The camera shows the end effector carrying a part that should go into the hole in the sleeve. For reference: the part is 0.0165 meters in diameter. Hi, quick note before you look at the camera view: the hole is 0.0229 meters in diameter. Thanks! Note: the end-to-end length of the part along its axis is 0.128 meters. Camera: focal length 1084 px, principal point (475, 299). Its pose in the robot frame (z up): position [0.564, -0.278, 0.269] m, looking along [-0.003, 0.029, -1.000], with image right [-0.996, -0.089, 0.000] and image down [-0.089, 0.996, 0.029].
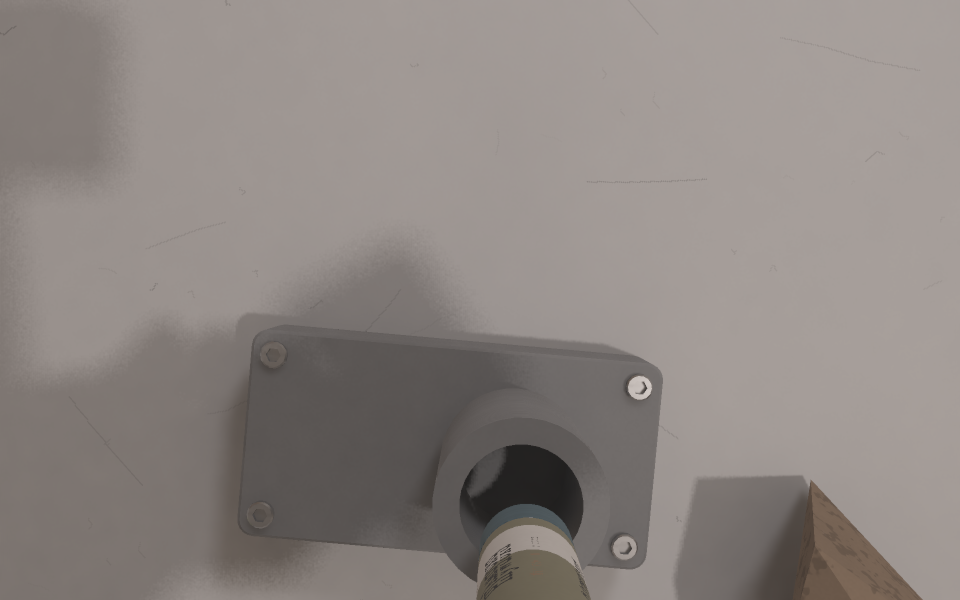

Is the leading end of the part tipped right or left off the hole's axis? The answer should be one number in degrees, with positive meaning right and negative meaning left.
1
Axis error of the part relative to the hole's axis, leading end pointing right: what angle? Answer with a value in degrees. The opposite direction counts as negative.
1
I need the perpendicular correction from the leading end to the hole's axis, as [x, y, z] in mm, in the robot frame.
[1.0, -5.6, 0.0]
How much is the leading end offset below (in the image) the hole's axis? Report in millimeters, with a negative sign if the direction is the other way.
6
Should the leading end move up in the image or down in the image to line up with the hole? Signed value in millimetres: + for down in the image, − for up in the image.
-6
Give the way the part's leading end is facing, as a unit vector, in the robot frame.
[-0.02, 0.02, -1.00]
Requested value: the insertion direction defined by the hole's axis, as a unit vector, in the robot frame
[0.00, 0.00, -1.00]
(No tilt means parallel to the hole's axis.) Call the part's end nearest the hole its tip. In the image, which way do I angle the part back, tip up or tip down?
Tip up
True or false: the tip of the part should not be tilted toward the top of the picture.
False
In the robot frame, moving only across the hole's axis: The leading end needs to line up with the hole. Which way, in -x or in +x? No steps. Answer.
+x
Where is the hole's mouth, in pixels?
(521, 506)
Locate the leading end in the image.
(526, 549)
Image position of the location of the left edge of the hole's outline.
(459, 506)
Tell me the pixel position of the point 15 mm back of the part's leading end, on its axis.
(528, 571)
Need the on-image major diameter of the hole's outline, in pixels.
124
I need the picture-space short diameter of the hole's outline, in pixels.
122
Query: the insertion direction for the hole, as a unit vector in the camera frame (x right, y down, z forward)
[0.00, -0.03, 1.00]
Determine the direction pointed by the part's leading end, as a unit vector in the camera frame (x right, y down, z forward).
[0.02, 0.00, 1.00]
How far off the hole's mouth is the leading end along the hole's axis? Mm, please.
Unclear when looking along the axis: probably 6 to 27 mm. A look from the side would settle it.
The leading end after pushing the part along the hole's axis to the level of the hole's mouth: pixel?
(523, 537)
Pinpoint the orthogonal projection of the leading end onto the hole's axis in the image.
(523, 517)
